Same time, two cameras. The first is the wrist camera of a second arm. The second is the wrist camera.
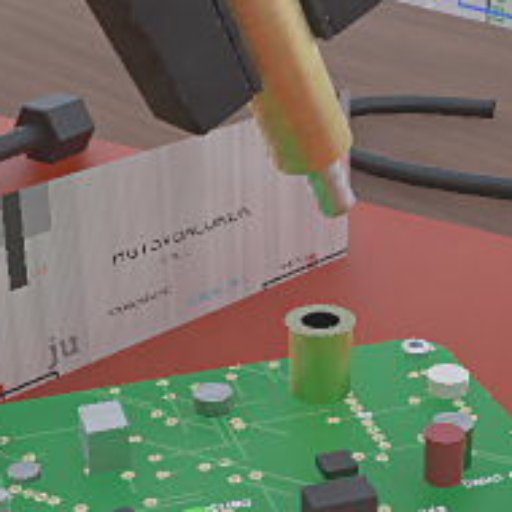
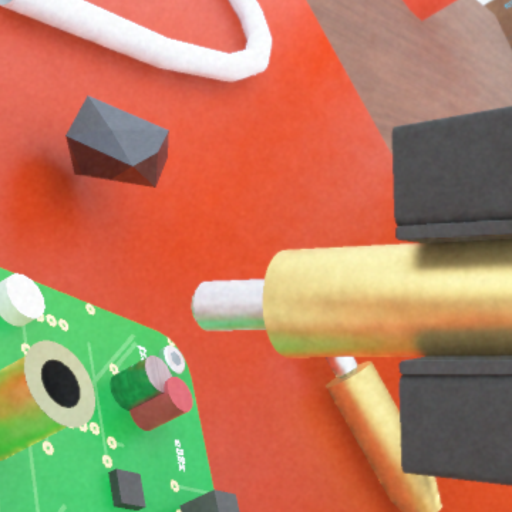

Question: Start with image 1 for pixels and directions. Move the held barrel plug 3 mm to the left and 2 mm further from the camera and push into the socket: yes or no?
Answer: No. Swing the held barrel plug's back end 19.0 deg to the right and 14.5 deg further from the camera, pivoting on its tip. Then make that move, and slide it straight in.
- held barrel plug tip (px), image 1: [338, 209]
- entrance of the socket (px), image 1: [320, 320]
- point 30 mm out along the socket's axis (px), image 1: [320, 132]
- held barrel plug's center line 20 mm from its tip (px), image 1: [291, 97]
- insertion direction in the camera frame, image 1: [-0.01, 0.91, 0.41]
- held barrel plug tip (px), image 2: [200, 306]
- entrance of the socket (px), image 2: [60, 383]
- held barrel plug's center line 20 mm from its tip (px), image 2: [365, 301]
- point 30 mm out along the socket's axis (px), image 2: [271, 269]
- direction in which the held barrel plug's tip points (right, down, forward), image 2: [-0.93, 0.02, 0.37]
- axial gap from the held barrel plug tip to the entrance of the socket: 19 mm
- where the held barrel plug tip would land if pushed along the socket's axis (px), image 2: [75, 374]
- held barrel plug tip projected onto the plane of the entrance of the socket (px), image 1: [337, 325]

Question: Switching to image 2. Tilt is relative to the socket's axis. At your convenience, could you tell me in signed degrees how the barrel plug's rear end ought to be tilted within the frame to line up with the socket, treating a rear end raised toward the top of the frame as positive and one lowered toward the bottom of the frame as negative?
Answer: +22.7°

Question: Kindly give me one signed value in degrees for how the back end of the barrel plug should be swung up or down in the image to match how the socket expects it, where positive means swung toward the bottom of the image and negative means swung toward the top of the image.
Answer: -22.7°

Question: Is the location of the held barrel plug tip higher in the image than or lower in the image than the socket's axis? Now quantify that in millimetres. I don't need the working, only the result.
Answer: 0 mm

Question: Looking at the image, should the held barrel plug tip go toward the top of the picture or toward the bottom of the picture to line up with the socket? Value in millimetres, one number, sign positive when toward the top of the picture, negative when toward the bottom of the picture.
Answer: 0
